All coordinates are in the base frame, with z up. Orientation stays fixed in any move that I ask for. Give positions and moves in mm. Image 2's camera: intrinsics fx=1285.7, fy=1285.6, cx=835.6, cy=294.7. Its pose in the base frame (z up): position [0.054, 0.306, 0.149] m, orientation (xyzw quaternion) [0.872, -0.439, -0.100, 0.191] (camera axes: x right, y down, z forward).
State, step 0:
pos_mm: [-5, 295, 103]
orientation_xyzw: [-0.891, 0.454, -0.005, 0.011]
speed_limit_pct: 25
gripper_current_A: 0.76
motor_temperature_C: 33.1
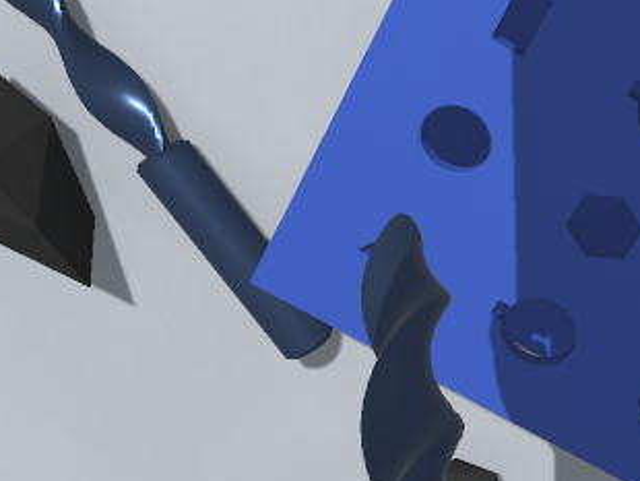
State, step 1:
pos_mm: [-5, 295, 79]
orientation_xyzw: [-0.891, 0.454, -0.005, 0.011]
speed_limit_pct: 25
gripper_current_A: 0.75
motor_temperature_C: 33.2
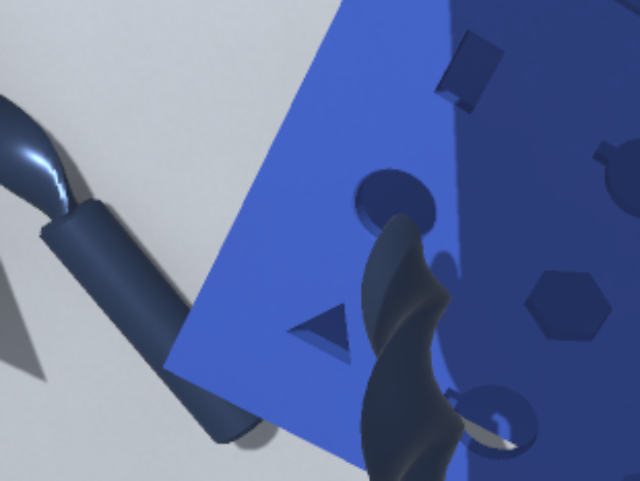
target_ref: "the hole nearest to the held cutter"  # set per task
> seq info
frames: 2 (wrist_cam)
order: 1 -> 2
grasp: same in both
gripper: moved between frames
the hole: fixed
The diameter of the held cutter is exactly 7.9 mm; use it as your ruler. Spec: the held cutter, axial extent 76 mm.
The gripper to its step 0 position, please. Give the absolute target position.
[-5, 295, 103]

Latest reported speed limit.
25%
